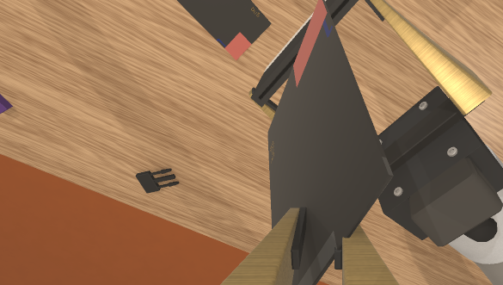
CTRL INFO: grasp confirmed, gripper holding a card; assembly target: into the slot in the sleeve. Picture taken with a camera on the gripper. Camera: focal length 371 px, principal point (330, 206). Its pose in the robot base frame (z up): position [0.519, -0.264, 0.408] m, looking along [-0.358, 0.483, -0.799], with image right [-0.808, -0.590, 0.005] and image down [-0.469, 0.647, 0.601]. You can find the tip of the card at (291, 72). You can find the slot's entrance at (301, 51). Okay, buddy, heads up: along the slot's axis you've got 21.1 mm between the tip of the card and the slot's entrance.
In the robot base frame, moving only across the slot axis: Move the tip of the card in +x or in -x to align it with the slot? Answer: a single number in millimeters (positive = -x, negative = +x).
0.5
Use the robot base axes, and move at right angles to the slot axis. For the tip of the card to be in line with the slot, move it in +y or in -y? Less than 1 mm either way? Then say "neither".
-y
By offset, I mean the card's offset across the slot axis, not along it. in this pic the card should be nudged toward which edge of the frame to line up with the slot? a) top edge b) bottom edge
a
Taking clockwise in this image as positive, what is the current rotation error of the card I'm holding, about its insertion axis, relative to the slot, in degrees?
-21°
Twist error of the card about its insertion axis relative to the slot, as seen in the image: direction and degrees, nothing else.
counterclockwise 21°
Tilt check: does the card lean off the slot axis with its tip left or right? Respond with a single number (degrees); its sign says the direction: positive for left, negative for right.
9
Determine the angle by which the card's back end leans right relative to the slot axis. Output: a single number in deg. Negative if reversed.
9
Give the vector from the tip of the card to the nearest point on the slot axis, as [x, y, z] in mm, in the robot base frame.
[-0.5, -2.8, 0.0]
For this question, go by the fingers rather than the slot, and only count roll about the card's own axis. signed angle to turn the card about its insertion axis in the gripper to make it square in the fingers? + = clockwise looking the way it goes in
-25°
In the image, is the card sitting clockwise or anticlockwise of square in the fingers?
clockwise
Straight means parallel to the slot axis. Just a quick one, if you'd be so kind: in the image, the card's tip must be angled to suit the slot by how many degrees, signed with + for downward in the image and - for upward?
+10°
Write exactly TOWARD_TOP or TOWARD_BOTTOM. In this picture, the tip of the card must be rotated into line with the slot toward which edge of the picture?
TOWARD_BOTTOM
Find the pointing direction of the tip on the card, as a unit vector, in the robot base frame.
[0.20, -0.05, -0.98]
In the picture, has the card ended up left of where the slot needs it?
Yes
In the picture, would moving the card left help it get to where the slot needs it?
No
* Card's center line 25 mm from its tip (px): (297, 109)
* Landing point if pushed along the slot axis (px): (296, 56)
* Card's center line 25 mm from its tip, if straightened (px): (284, 97)
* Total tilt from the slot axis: 13 degrees
